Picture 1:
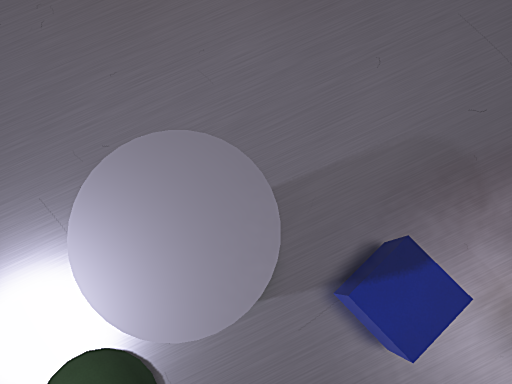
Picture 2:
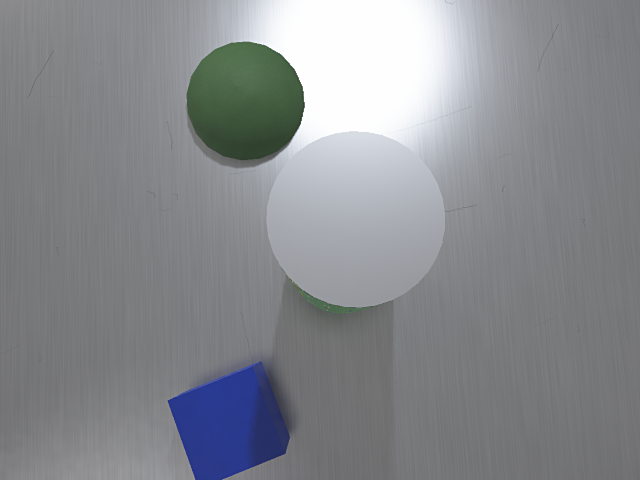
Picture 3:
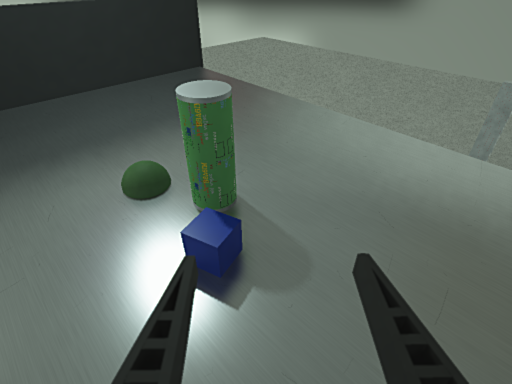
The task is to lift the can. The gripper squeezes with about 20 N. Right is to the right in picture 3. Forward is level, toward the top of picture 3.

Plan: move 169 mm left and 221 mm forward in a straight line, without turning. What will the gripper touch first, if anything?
Nothing
